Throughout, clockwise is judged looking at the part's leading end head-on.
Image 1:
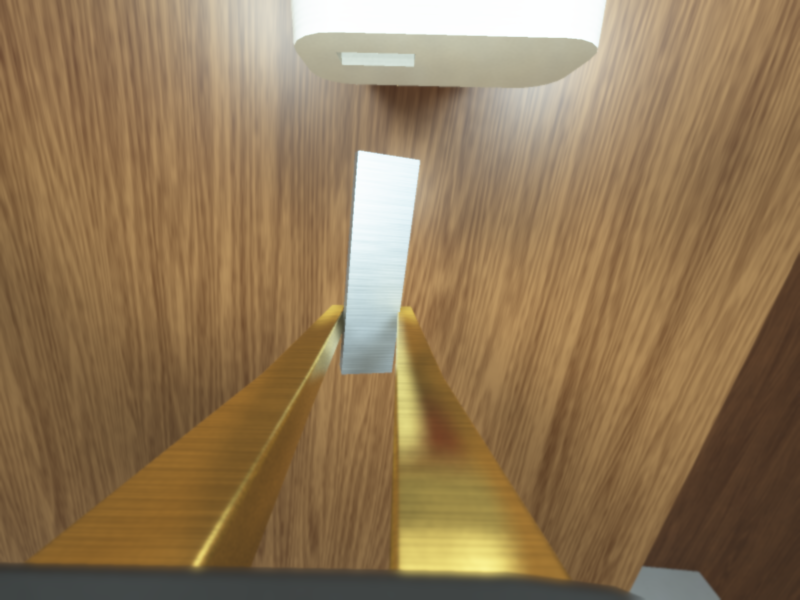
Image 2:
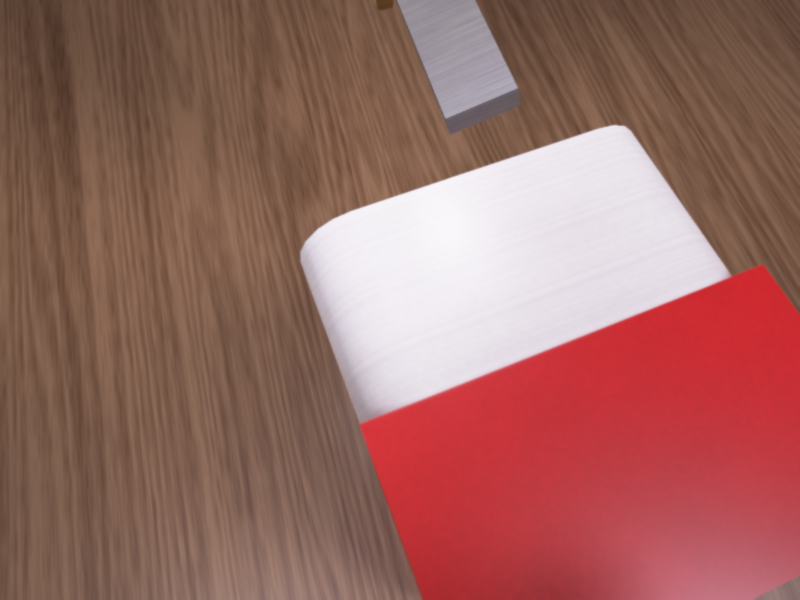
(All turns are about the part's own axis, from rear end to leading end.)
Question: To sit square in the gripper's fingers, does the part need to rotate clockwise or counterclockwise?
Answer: Clockwise
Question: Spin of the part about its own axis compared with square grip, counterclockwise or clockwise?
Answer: Counterclockwise
